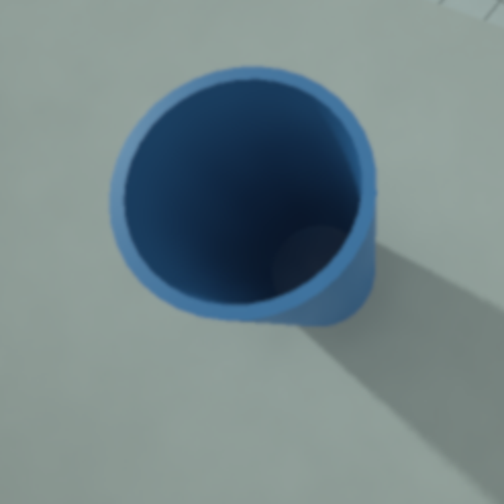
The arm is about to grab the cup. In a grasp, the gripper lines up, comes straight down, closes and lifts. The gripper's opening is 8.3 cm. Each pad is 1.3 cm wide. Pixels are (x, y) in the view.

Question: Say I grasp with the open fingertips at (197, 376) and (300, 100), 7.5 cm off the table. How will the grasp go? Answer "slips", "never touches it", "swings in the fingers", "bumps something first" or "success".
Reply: success
